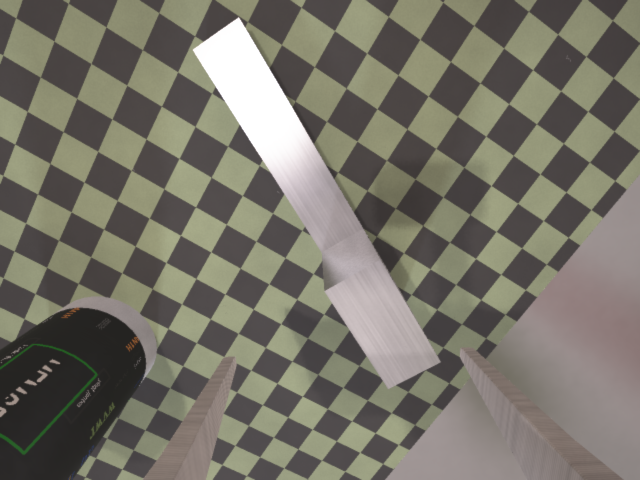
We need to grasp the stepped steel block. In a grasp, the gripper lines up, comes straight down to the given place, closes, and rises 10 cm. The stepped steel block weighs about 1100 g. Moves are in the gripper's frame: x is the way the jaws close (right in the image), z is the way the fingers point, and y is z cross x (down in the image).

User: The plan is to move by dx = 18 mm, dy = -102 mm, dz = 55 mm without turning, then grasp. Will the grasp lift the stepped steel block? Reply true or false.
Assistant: false
